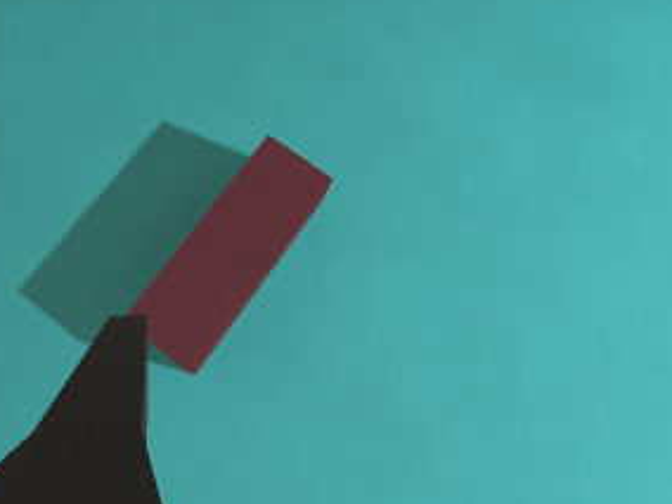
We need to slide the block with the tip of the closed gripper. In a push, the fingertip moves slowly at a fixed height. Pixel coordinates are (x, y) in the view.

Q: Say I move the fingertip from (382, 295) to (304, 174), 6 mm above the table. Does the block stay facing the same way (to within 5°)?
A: No
